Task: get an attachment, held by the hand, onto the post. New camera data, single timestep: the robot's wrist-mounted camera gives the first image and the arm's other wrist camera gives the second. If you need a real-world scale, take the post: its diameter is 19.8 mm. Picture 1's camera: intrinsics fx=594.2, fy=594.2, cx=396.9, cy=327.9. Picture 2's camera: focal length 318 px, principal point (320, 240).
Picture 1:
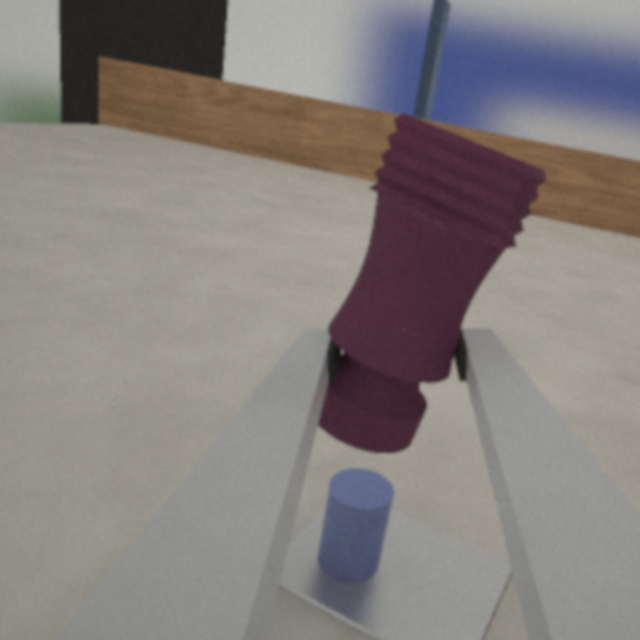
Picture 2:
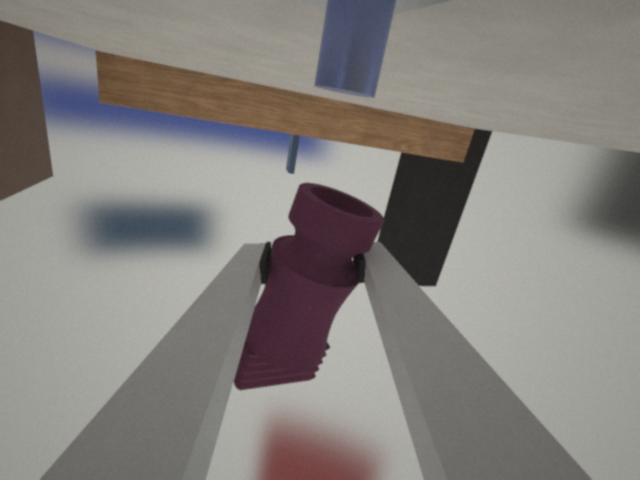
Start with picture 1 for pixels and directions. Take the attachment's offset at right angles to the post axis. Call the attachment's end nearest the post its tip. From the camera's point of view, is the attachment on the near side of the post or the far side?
The near side.
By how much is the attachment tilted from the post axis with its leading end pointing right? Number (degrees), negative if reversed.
-11
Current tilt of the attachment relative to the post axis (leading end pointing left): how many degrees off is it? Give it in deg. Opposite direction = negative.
11
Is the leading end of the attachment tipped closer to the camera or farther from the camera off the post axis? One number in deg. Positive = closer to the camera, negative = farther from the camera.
1
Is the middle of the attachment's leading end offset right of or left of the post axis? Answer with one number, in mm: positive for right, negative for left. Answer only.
-3.7
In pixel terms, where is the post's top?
(361, 487)
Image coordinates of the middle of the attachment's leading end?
(360, 419)
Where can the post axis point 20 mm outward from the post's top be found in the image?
(372, 430)
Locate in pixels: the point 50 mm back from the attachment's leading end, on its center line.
(433, 241)
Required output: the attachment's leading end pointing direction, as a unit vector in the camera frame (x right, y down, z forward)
[-0.36, 0.88, 0.32]
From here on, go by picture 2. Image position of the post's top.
(344, 91)
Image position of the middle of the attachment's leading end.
(342, 201)
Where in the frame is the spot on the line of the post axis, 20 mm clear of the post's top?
(332, 154)
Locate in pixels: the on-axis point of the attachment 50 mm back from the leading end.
(290, 323)
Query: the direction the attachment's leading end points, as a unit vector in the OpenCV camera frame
[0.36, -0.86, -0.36]
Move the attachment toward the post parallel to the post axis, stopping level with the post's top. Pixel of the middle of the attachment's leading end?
(365, 92)
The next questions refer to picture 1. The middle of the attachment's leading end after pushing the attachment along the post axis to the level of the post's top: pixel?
(343, 518)
